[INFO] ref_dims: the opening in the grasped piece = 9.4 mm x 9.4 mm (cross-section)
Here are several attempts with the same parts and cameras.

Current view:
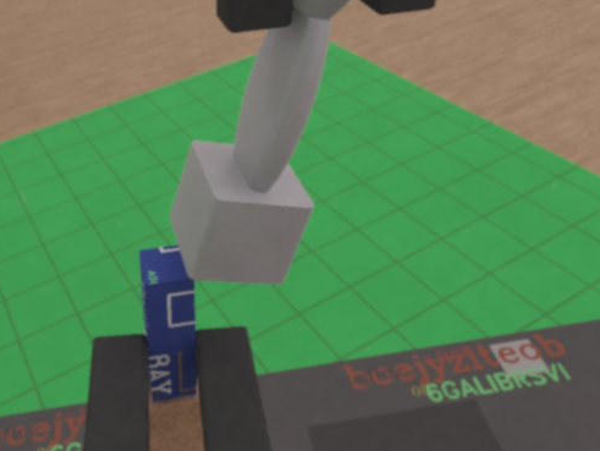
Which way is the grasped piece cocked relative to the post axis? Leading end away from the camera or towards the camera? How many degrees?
4° towards
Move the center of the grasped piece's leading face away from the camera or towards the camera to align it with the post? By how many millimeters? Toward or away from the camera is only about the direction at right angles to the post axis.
1 mm towards
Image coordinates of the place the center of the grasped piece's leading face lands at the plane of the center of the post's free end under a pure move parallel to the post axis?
(224, 259)
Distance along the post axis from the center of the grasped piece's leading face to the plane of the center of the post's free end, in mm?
3 mm

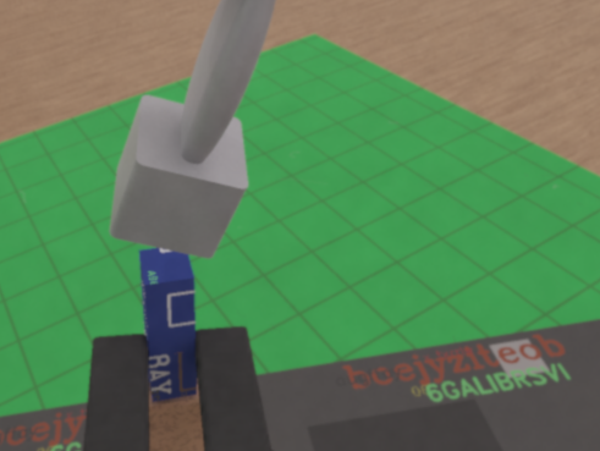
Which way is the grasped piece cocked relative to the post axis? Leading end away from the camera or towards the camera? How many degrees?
7° away
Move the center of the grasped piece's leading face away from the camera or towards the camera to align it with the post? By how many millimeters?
0 mm
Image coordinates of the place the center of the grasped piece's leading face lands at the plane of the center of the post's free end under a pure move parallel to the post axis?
(165, 263)
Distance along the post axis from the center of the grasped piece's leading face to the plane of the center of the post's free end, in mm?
12 mm

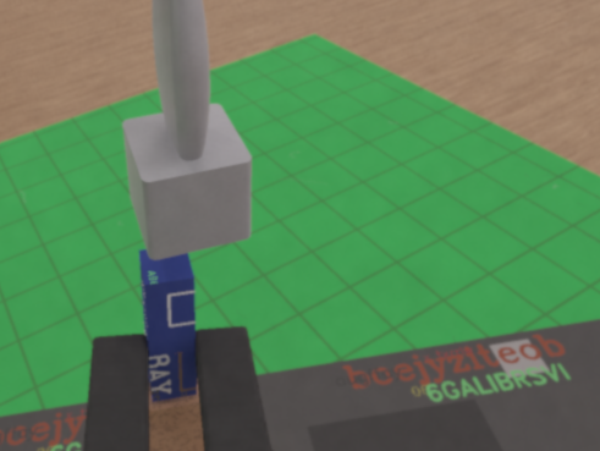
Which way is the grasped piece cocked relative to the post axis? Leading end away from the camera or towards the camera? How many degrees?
3° away
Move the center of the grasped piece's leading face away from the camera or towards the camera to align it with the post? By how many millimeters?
1 mm towards
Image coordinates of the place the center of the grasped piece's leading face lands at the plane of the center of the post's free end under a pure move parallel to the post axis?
(189, 257)
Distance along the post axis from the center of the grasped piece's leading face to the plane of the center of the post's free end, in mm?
10 mm

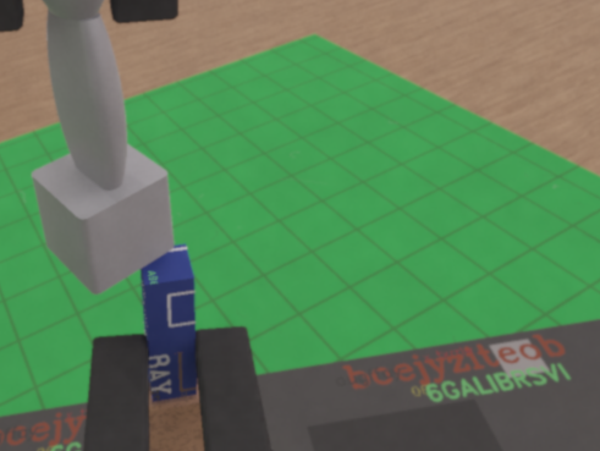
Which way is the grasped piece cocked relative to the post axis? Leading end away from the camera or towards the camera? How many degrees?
0°
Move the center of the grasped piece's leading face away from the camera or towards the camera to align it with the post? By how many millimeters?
4 mm towards
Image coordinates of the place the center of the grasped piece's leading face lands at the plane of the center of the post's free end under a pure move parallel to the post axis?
(110, 252)
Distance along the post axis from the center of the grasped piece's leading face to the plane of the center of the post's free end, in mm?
2 mm

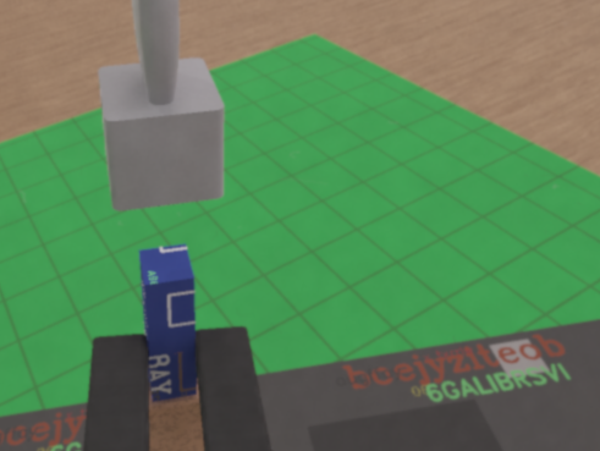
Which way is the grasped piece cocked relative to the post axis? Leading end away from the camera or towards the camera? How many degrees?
0°
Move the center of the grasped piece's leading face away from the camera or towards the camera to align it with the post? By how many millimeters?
0 mm
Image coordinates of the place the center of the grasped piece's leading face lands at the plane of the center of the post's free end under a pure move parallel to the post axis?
(165, 263)
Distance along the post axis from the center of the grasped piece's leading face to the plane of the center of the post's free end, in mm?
20 mm

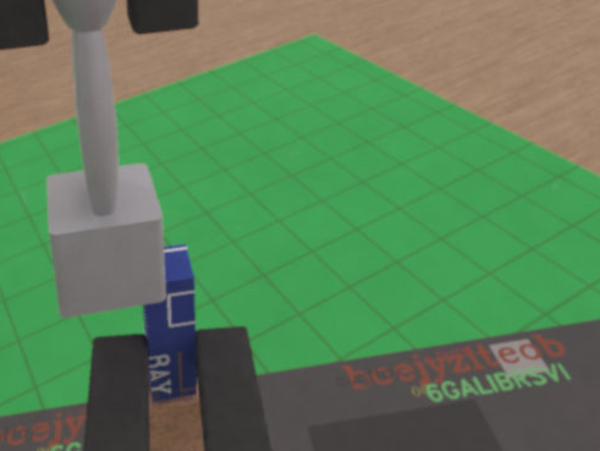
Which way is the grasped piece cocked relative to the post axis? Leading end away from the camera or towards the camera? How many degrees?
5° towards
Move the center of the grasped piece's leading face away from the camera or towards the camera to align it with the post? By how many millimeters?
3 mm away
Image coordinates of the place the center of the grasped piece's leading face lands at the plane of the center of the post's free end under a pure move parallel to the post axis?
(109, 279)
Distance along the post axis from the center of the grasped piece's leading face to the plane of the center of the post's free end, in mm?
1 mm

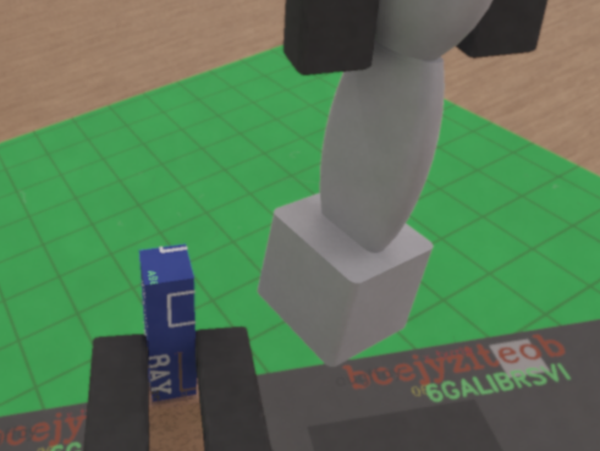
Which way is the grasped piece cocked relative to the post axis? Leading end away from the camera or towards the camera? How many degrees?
2° towards
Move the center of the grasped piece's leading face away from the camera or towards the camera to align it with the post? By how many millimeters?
10 mm away
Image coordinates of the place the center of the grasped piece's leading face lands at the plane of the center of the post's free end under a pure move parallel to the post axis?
(329, 315)
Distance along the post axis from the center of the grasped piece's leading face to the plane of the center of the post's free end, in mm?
2 mm
